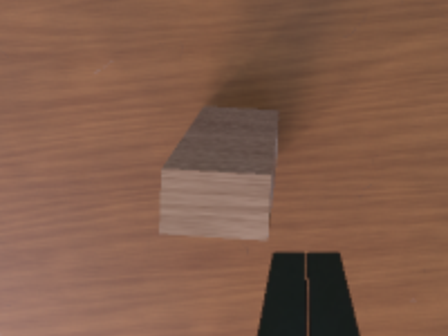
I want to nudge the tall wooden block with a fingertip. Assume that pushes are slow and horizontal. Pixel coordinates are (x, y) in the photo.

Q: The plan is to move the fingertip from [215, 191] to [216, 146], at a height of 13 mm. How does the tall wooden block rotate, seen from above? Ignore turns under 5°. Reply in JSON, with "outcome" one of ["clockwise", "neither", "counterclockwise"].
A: {"outcome": "clockwise"}

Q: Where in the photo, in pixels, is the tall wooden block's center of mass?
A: [230, 161]

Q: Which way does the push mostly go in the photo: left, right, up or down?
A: up
